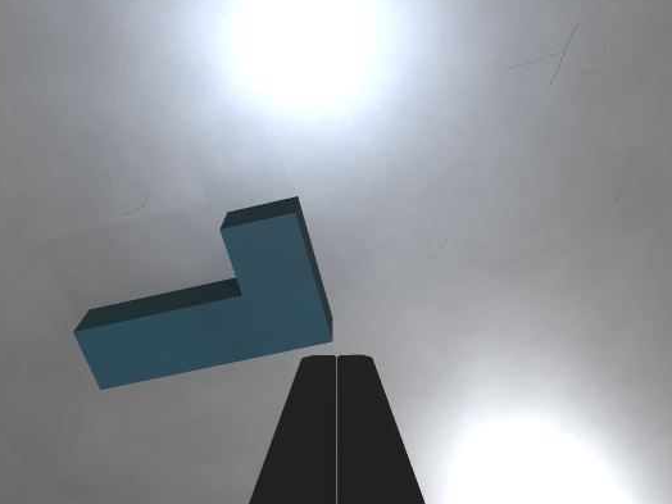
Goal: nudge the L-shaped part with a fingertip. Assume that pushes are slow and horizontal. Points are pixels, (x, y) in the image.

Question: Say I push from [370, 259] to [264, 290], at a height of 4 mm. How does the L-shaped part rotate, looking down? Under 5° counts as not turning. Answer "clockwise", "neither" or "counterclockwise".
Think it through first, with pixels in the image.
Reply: In the image, it goes mostly left.
The center of mass is at [221, 307]. Projected to the push's height, it's at [223, 302].
The push's line passes through the center of mass.
Pushing left, through the center of mass, slides it with almost no turn.
Answer: neither
